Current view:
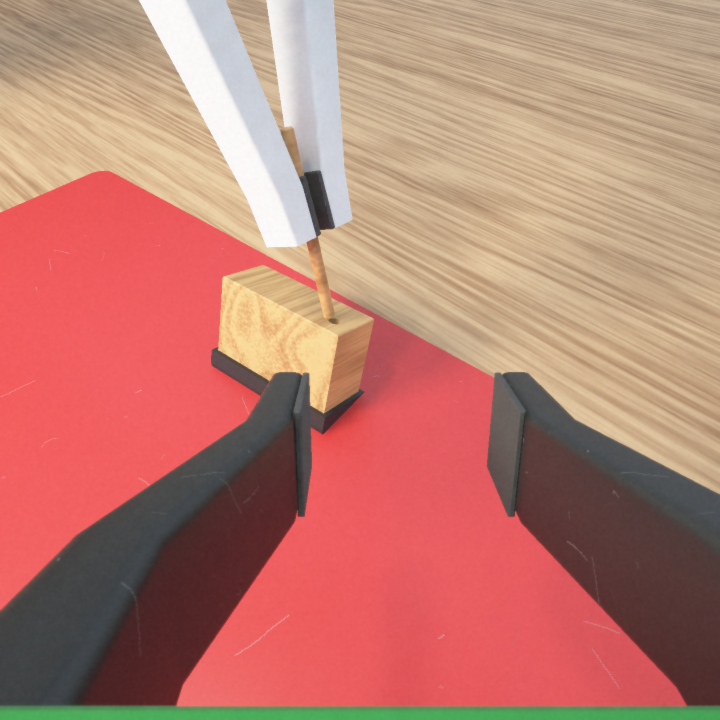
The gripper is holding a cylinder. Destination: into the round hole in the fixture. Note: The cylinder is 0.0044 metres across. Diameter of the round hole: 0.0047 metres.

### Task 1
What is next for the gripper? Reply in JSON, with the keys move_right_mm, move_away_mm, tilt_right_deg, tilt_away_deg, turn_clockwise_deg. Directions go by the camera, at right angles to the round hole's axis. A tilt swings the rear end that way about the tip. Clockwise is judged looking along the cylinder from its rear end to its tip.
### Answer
{"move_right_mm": 2.1, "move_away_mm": -1.7, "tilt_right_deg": 20, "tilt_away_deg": 3, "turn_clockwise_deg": 0}
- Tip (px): (329, 316)
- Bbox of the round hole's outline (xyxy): [328, 318, 340, 324]
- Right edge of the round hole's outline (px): (340, 322)
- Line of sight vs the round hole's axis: 63°
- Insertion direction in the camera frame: [-0.18, 0.84, 0.51]
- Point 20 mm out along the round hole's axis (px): (343, 272)
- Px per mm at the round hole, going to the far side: 1.2

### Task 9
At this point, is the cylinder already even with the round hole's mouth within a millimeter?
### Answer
Yes
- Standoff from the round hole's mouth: 1 mm
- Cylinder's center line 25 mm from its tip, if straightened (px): (340, 255)
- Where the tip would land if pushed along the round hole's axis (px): (329, 318)
